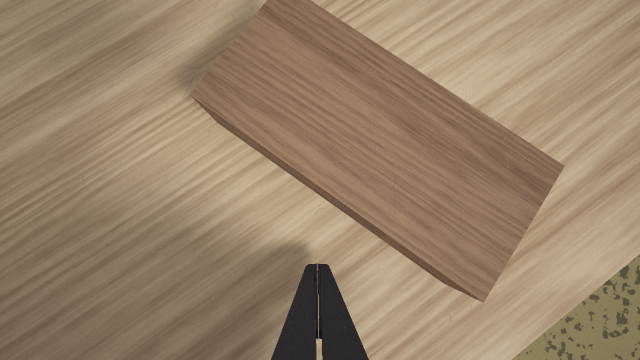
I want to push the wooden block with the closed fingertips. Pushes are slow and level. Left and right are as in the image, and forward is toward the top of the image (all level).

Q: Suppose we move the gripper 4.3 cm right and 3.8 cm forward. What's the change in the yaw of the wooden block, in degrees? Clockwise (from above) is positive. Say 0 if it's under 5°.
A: -24
